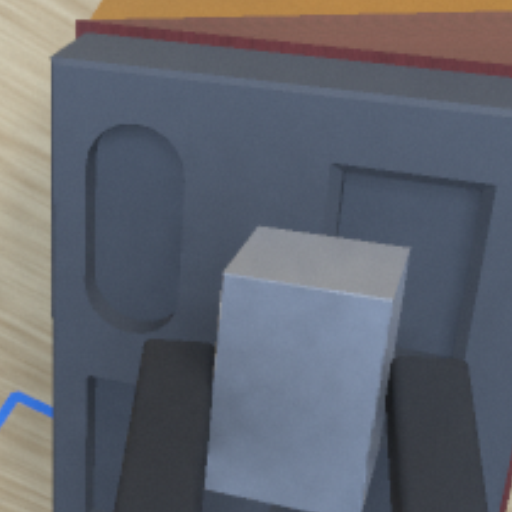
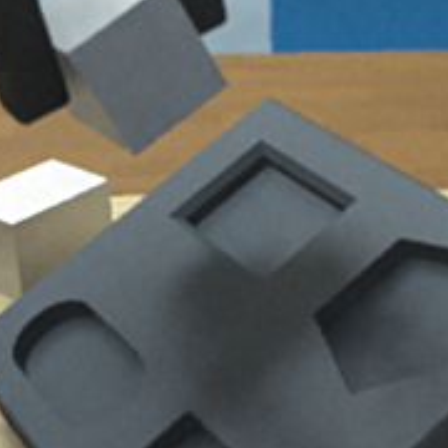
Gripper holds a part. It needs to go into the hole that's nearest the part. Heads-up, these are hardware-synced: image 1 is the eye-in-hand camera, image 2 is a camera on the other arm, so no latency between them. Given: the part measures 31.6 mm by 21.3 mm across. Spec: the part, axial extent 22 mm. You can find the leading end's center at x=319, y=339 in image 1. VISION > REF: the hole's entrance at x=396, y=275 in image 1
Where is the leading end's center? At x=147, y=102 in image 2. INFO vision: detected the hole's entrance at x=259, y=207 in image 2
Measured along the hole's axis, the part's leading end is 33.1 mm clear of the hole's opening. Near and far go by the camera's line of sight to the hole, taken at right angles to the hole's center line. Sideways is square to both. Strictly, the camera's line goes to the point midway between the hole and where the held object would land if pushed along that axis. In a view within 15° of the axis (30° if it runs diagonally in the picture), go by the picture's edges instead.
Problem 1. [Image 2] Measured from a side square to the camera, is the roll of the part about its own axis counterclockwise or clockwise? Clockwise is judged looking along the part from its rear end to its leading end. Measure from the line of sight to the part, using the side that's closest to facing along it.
Counterclockwise
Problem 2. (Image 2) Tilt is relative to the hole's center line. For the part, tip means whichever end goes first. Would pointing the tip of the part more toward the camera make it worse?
Yes
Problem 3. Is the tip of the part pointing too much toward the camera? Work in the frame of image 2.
Yes
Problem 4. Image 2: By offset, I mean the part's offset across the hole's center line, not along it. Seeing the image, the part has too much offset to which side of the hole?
The left
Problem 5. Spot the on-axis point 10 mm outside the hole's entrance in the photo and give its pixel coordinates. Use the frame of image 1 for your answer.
x=387, y=301
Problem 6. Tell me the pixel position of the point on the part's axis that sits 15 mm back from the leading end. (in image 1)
x=301, y=378
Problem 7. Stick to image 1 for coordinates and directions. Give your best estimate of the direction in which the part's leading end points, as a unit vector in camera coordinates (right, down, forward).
[0.34, -0.34, 0.88]
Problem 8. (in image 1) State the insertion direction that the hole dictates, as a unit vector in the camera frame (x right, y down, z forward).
[0.36, -0.44, 0.82]
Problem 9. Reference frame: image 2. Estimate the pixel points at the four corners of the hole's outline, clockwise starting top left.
x=179, y=213, x=258, y=148, x=344, y=201, x=259, y=274
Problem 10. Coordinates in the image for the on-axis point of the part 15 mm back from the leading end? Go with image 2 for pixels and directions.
x=105, y=37
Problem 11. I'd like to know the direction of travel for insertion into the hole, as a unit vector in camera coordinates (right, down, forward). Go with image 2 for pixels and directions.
[0.36, 0.69, 0.63]
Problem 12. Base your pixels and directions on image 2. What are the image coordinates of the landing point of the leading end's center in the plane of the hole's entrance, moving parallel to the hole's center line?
x=224, y=222
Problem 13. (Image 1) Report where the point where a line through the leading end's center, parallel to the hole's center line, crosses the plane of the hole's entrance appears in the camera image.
x=357, y=250
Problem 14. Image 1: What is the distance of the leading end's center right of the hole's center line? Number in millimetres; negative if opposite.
-7.5
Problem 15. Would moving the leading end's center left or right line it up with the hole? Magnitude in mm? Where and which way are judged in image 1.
7.5 mm right
